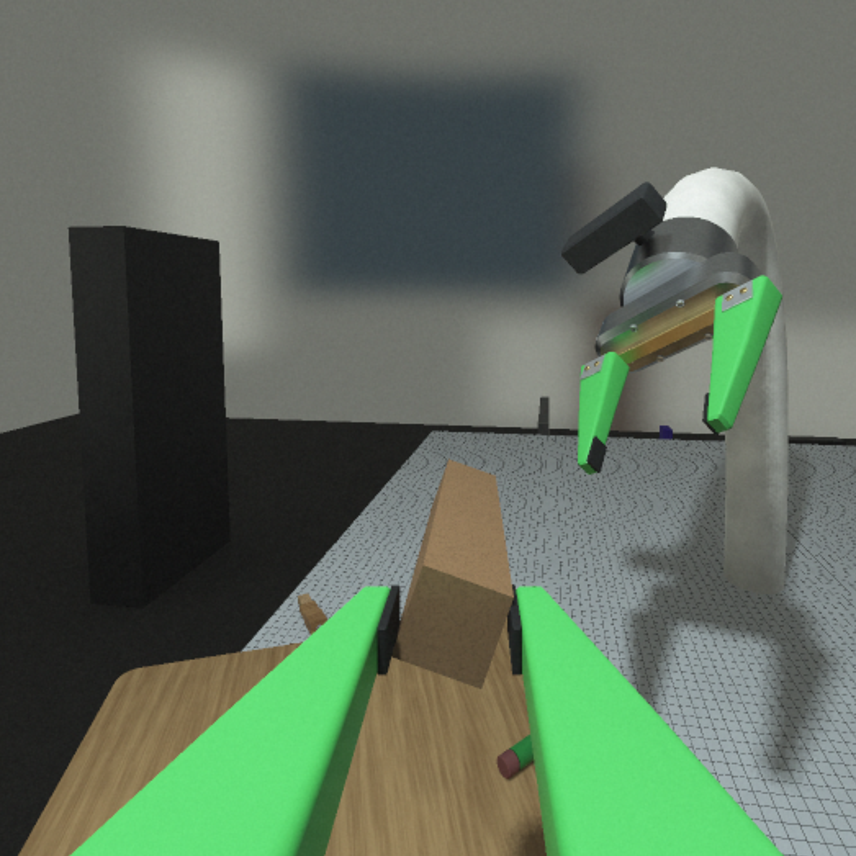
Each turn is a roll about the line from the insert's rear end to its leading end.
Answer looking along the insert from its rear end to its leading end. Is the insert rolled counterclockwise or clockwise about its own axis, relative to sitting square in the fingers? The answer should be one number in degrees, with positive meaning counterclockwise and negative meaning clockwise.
-20
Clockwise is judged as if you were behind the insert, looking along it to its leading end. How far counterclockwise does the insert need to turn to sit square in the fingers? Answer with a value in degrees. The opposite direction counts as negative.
20
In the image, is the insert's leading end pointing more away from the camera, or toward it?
away
